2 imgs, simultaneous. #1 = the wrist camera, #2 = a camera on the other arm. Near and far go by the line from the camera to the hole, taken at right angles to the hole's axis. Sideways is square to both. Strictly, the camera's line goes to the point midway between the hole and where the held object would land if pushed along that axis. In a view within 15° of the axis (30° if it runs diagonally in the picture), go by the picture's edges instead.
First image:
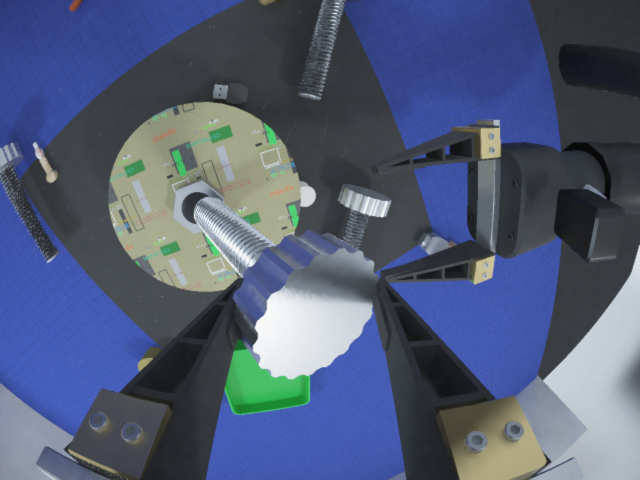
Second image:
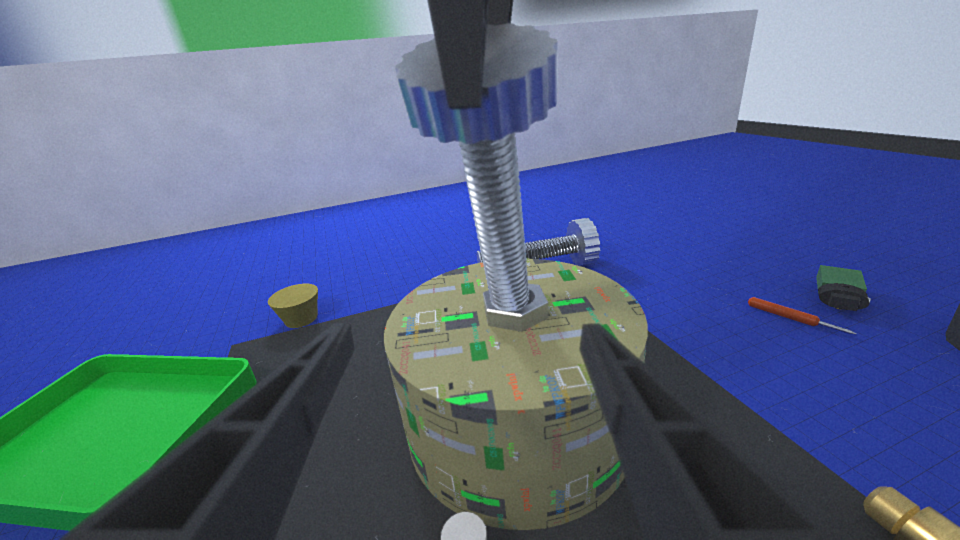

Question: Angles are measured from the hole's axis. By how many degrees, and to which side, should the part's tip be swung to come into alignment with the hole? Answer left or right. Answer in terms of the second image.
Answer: 3 degrees, left

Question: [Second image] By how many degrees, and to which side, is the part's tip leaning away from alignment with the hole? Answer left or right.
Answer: 3 degrees, right

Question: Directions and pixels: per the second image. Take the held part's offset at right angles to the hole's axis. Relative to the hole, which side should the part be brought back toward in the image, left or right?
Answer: Right

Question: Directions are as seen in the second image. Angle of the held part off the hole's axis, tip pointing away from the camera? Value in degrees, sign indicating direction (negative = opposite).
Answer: 21

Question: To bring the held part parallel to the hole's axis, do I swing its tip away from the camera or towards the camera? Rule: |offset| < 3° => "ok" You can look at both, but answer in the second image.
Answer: towards

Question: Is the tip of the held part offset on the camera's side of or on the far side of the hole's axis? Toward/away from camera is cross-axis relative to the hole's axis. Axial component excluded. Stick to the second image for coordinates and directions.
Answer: camera's side

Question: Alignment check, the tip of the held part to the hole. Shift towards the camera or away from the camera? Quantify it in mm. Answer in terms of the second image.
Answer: 6.8 mm away
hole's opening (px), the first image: (197, 208)
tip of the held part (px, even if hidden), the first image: (208, 211)
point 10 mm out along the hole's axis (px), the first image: (195, 213)
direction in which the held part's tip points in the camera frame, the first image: [-0.60, -0.36, 0.71]
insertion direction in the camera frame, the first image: [-0.27, -0.42, 0.87]
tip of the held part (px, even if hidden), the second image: (509, 297)
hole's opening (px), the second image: (514, 296)
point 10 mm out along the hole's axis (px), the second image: (513, 279)
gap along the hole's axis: 3.8 mm
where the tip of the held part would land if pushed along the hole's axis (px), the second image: (510, 303)
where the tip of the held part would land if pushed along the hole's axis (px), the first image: (208, 209)

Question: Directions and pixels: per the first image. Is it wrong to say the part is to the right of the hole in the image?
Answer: No

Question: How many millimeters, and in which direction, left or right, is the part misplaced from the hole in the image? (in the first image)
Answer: 7.0 mm, right
